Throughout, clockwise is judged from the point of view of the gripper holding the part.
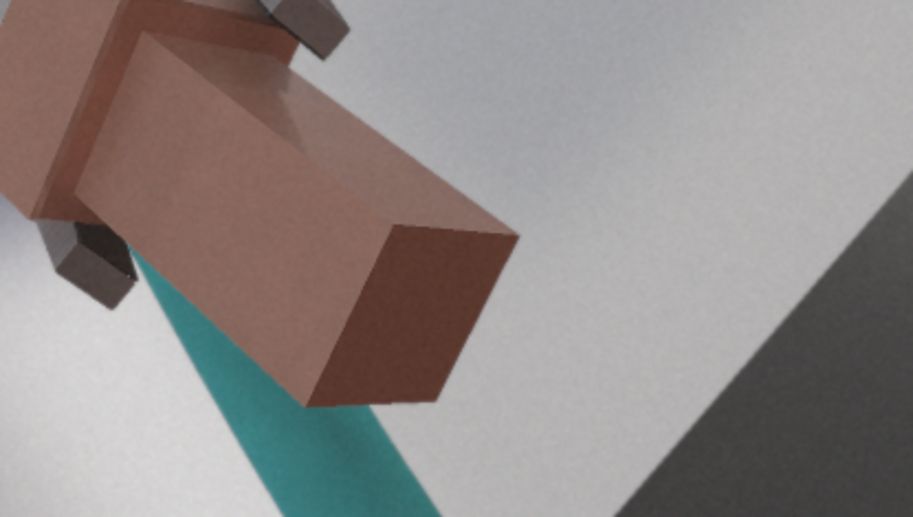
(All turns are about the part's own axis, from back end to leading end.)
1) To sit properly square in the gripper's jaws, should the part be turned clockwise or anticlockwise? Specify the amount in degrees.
Anticlockwise, 17 degrees
